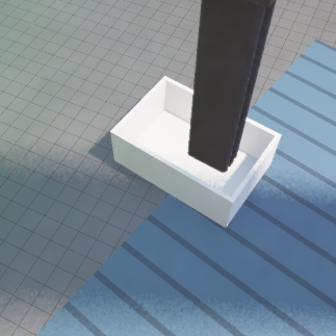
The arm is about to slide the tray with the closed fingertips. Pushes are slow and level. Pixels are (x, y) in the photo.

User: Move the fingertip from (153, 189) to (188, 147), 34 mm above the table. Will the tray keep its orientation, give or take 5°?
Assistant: Yes
